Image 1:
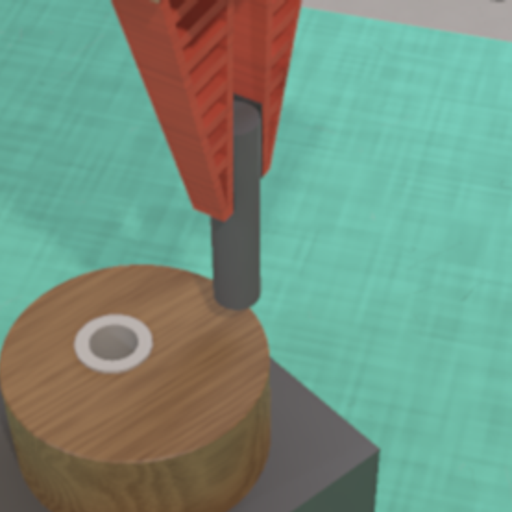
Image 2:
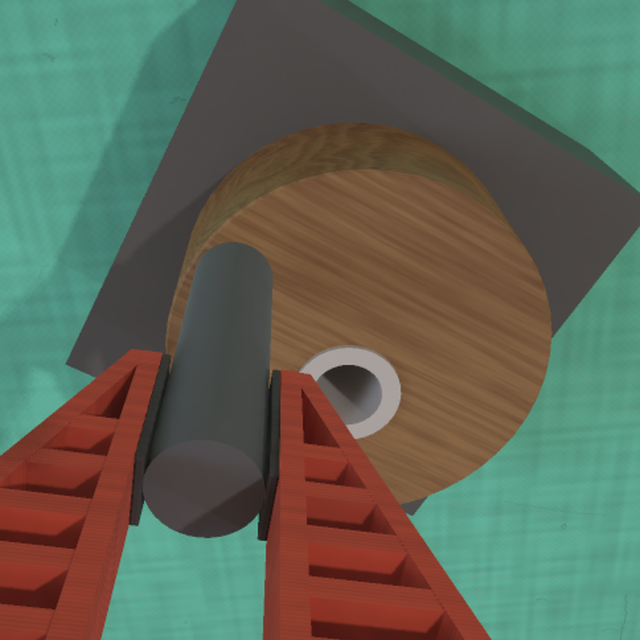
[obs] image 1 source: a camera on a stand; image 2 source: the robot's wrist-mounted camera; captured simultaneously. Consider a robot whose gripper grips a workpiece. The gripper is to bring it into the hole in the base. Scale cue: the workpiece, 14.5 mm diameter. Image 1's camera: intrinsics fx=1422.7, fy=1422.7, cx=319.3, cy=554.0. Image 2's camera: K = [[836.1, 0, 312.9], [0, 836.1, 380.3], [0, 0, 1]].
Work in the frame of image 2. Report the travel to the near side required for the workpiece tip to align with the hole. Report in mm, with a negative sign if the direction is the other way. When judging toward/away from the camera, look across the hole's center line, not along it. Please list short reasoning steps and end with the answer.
Image 2: tip at [233, 279], hole at [347, 395]
Image 1: tip at [237, 293], hole at [113, 342]
Let g be the gap along the axis, d the offset away from image 2's camera, and s the offset to the right in image 2
s ≈ -22.2 mm
In image 2 it looks -23.9 mm out along the axis: 0.52 g + 0.85 d + 0.1 s = -23.9
In image 1 it looks 39.0 mm across the axis (right is positive): -0.88 d - 0.48 s = 39.0
Solving: g = 11.0 mm, d = -32.2 mm
Answer: -32.2
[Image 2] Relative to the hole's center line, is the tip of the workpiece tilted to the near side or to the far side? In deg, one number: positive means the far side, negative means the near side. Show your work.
Tip at [233, 279]
50 mm back along its center line: [213, 425]
If it were straight, that would be at [213, 428]
The difference has a component of 3.1 px to the near side
At about 6.25 px/mm, that's 3.1 / 6.25 = 0.5 mm
Its back end leans asin(0.5 / 50) = 1° that way, so its tip points to the far side
Answer: 1
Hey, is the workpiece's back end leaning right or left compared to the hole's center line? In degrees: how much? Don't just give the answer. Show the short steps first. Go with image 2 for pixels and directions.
Tip at [233, 279]
50 mm back along its center line: [213, 425]
If it were straight, that would be at [213, 428]
The difference has a component of 0.2 px right
At about 7.48 px/mm, that's 0.2 / 7.48 = 0.0 mm
Its back end leans asin(0.0 / 50) = 0° that way
Answer: 0°
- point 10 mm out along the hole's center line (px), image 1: [110, 319]
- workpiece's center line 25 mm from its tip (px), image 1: [235, 230]
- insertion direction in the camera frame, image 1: [-0.02, 0.58, 0.81]
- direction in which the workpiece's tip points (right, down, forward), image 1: [-0.03, 0.58, 0.82]
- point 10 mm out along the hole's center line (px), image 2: [350, 420]
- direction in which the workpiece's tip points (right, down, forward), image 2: [-0.03, -0.50, 0.87]
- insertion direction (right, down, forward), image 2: [-0.03, -0.51, 0.86]
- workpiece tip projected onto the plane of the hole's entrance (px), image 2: [236, 257]
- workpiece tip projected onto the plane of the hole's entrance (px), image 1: [238, 318]
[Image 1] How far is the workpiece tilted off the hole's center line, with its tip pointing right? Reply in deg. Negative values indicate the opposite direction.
0
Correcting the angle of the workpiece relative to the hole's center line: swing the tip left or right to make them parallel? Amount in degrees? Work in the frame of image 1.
0°
